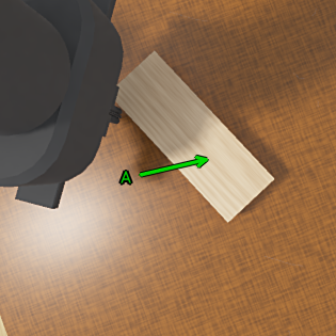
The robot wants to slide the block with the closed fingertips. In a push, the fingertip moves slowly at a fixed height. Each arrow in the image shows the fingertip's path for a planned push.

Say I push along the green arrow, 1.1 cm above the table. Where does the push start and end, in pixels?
From (141, 174) to (205, 159)

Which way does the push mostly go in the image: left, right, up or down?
right

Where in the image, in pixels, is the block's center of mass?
(193, 137)

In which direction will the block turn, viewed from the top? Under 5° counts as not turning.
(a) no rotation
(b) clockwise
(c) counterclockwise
c
